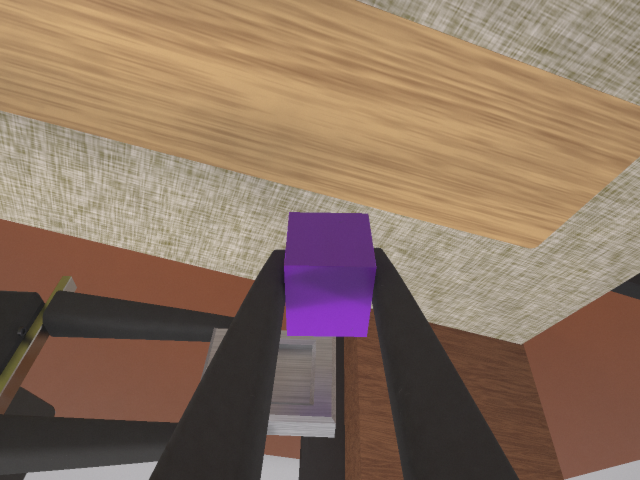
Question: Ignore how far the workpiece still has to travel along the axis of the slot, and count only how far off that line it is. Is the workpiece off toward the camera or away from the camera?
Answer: toward the camera

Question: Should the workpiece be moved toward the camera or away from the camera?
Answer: away from the camera

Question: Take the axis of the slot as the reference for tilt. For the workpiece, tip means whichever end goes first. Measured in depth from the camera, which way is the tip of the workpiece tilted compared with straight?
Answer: Toward the camera

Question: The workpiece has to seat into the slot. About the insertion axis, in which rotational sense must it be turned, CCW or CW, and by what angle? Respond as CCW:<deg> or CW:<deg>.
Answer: CW:2

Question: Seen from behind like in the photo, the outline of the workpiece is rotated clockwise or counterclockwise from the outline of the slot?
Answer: counterclockwise

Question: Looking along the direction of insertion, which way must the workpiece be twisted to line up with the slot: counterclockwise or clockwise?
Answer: clockwise

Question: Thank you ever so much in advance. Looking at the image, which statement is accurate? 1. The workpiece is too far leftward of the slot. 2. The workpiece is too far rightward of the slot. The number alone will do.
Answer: 2

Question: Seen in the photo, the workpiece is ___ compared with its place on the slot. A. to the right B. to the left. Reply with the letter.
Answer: A

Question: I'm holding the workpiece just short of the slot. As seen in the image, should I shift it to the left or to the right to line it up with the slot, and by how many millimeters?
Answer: To the left, 22 mm
